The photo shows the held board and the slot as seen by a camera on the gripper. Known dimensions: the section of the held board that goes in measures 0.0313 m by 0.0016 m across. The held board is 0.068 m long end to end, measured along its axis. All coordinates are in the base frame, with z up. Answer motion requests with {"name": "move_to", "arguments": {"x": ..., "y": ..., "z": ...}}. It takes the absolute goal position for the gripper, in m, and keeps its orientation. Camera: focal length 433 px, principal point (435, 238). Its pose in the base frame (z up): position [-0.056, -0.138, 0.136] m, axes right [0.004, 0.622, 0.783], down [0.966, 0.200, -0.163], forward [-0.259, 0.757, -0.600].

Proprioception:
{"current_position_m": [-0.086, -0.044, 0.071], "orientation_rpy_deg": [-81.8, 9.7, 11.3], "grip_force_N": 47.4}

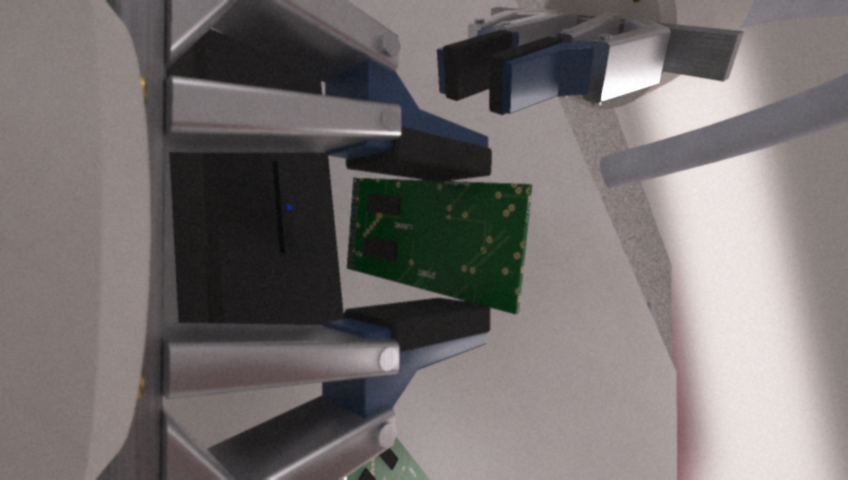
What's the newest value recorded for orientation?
[-81.8, 9.7, 11.3]

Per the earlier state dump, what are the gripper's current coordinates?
[-0.086, -0.044, 0.071]

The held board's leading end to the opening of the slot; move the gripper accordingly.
{"name": "move_to", "arguments": {"x": -0.090, "y": -0.063, "z": 0.056}}
